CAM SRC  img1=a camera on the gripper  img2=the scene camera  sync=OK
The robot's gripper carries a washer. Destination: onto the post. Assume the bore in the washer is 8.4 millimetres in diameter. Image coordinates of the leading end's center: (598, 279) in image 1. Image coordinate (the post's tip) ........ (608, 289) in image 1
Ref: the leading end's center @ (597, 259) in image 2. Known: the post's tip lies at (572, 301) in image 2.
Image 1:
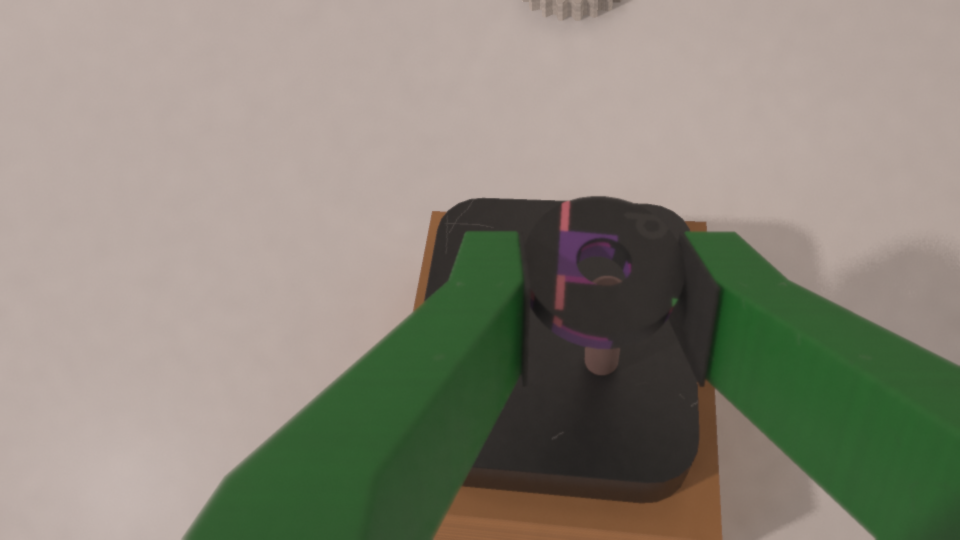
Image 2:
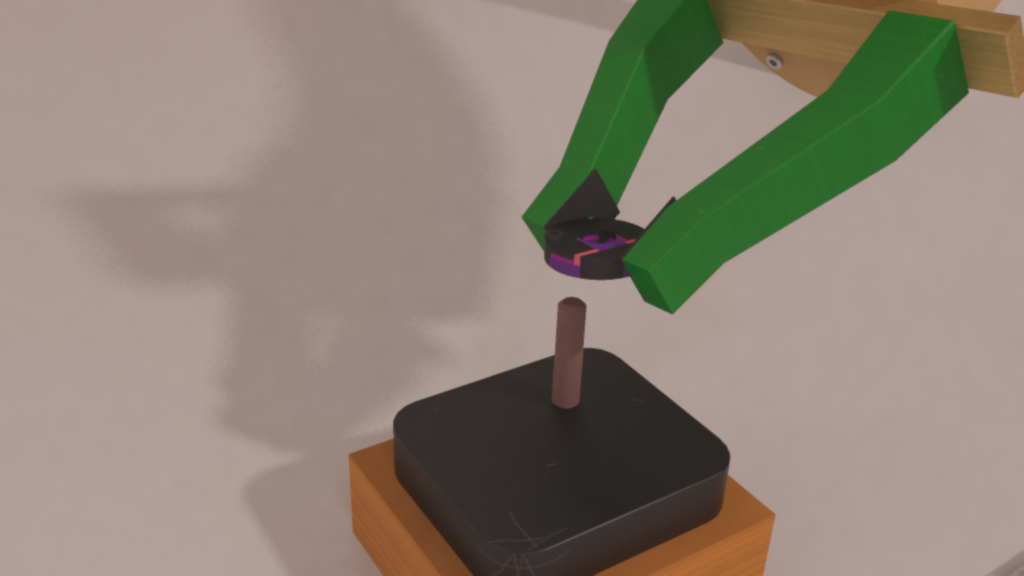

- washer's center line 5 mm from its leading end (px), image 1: (603, 262)
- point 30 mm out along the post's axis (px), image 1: (618, 177)
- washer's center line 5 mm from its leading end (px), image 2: (597, 238)
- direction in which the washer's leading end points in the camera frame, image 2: [0.00, 0.91, 0.41]
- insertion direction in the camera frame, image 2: [-0.03, 0.87, 0.50]
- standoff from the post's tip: 10.9 mm
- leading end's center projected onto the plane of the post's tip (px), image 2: (593, 300)
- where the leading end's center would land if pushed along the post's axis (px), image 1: (596, 313)
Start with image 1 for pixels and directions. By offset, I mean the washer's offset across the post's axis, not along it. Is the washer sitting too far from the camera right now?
No
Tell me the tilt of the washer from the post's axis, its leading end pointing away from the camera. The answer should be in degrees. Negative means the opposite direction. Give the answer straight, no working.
1
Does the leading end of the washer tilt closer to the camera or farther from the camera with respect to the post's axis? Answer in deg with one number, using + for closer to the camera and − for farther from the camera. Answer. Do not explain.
-1
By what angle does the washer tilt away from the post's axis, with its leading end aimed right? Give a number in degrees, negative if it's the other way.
-6
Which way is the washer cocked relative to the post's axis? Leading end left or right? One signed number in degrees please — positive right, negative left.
-6
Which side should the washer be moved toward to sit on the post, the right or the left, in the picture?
right
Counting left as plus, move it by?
-1.6 mm
